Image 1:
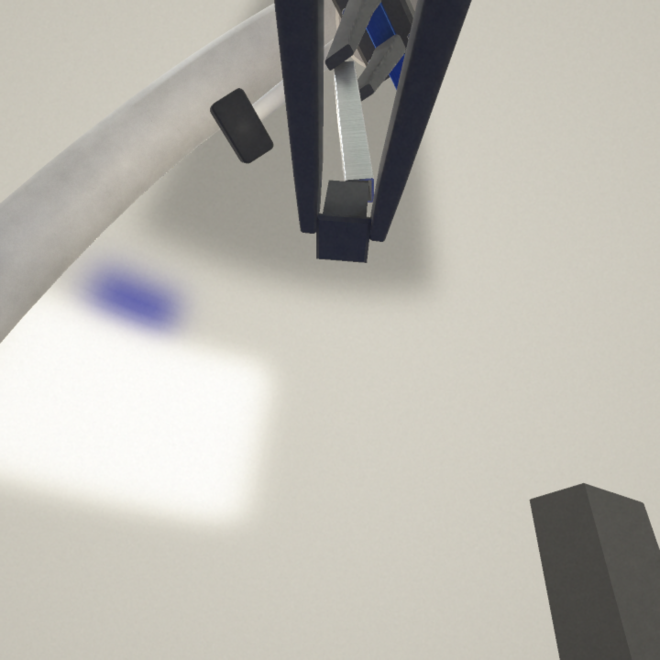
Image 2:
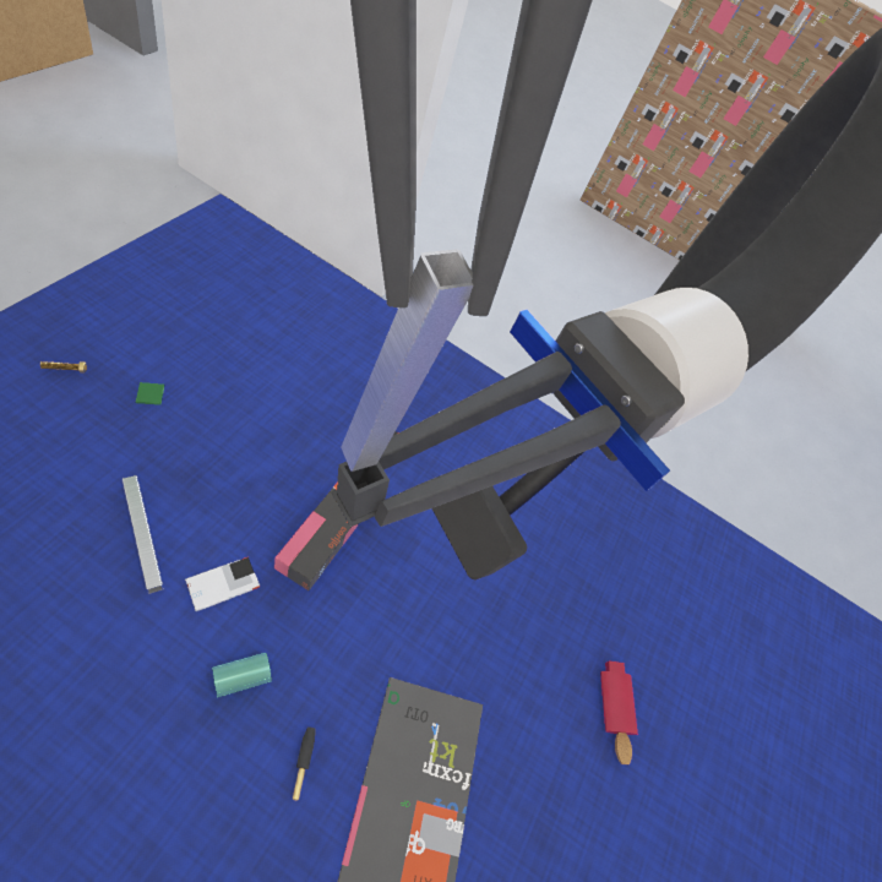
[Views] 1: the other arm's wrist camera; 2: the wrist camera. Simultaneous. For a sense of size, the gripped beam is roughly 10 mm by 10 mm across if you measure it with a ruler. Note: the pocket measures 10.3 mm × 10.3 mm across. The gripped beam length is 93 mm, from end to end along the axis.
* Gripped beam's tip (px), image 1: [359, 191]
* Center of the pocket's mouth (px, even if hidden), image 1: [347, 199]
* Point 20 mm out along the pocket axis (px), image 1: [351, 170]
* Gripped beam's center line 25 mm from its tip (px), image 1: [354, 151]
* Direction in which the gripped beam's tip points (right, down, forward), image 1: [0.04, 0.80, -0.61]
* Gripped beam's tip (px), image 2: [359, 455]
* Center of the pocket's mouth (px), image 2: [364, 472]
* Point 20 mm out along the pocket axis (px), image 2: [368, 442]
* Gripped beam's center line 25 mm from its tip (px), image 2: [376, 420]
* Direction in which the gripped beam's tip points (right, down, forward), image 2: [-0.33, 0.45, 0.83]
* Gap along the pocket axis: 6.5 mm
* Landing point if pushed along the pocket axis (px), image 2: [358, 464]
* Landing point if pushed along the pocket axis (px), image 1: [358, 201]
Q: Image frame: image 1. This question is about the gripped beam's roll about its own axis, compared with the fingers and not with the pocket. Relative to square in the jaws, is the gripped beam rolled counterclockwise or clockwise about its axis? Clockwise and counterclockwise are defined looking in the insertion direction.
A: Counterclockwise
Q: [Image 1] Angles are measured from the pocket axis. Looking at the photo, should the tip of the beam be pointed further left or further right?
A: It should be pointed further left.
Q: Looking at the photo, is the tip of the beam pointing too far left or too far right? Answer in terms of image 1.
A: It's pointing too far right.
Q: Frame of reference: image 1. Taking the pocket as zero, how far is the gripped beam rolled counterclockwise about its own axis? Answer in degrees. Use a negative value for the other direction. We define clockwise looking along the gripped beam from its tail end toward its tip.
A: -5
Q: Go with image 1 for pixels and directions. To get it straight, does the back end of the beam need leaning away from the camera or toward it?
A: Away from the camera
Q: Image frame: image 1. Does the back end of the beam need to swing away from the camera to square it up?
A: Yes
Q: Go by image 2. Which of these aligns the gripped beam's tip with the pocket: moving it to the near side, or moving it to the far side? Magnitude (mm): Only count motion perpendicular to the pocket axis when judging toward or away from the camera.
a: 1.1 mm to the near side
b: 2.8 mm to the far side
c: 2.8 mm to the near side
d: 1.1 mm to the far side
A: c
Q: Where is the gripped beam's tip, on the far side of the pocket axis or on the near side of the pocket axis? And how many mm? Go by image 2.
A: 2.8 mm to the far side
